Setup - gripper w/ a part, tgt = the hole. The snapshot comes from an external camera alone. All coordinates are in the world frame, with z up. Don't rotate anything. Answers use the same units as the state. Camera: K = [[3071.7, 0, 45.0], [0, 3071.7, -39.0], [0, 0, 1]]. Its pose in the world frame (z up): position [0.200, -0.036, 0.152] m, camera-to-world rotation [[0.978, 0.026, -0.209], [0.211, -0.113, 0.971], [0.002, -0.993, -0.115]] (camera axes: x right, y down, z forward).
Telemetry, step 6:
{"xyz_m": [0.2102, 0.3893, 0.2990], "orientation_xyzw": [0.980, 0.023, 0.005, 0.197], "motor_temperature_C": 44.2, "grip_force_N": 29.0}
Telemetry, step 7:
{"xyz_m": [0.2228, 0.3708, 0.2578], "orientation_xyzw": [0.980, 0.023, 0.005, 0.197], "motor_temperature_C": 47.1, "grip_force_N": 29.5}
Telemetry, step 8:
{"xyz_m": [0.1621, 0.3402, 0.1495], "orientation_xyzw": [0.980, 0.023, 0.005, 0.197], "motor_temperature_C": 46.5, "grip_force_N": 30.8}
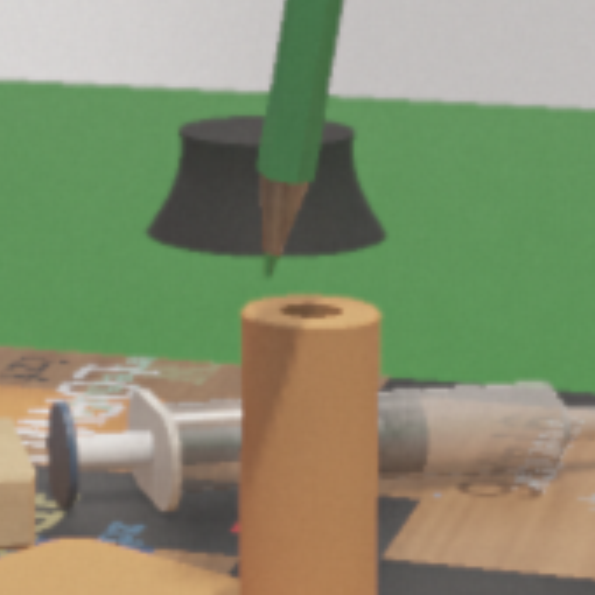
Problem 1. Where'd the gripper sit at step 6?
[0.2102, 0.3893, 0.2990]
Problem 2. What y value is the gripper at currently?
0.3402 m
